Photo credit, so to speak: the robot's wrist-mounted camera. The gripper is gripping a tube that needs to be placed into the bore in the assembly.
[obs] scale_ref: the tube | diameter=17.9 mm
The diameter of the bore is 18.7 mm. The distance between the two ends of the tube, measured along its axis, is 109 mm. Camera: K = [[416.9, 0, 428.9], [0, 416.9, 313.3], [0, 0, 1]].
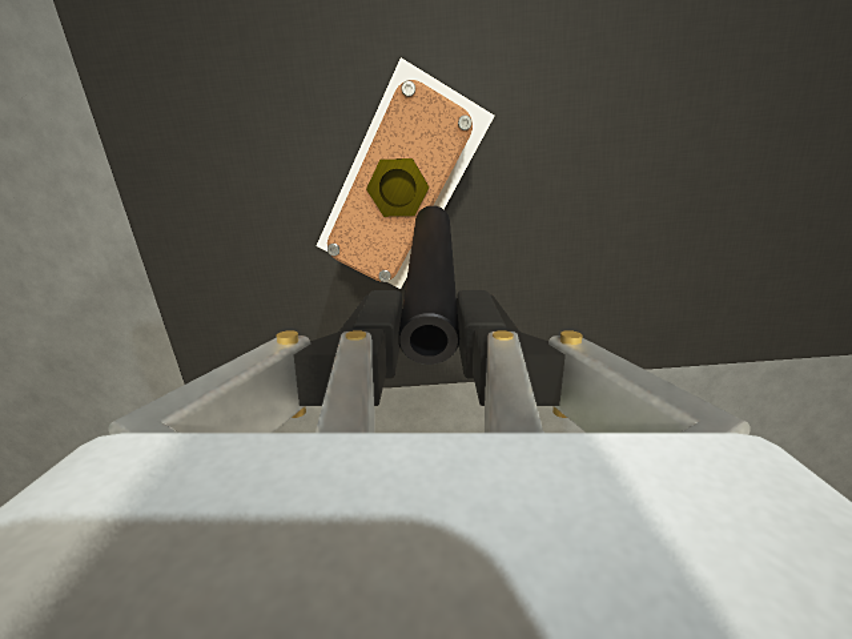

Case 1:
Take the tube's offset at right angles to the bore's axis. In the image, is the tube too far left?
No

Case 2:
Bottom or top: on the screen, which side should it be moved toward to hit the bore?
top

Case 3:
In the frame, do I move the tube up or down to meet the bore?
up

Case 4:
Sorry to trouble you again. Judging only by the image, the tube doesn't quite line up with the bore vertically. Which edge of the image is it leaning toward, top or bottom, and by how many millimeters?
Bottom, 16.9 mm

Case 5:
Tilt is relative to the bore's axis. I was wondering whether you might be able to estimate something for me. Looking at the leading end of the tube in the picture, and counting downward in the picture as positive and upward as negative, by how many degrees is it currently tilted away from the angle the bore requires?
-8.9°
